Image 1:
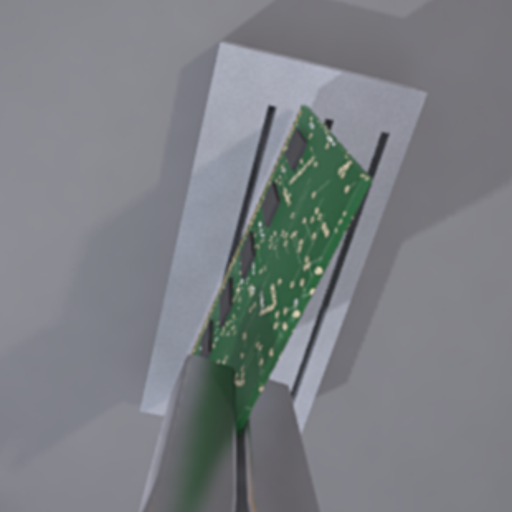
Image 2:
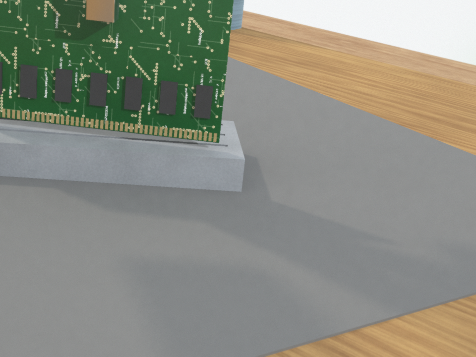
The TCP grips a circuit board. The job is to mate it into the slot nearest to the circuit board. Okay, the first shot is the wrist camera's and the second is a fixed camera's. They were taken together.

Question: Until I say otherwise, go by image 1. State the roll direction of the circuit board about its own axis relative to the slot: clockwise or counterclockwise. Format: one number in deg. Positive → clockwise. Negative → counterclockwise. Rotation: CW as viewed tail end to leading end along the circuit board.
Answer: 8
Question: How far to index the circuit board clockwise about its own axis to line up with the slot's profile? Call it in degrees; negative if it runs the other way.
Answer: -8
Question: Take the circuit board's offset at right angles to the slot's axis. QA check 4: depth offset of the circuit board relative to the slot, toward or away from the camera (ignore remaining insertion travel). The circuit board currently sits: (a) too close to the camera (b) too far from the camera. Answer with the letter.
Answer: a
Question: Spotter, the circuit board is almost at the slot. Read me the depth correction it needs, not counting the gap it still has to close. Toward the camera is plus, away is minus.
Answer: -3 mm
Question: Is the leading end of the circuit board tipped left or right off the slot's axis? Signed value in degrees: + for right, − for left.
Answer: 0
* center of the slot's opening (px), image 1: [228, 274]
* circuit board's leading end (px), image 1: [230, 269]
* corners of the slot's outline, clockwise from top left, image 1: [266, 112], [275, 114], [197, 403], [190, 401]
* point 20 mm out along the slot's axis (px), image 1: [227, 314]
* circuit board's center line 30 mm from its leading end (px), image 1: [231, 336]
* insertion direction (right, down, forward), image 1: [0.00, -0.34, 0.94]
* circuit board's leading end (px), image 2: [96, 128]
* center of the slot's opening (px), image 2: [105, 136]
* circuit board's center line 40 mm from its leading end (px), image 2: [101, 30]
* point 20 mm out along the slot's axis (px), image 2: [107, 89]
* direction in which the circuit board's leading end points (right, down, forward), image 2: [-0.10, 0.94, 0.33]
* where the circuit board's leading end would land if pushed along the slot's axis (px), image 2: [96, 136]
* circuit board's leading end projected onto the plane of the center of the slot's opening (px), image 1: [230, 263]
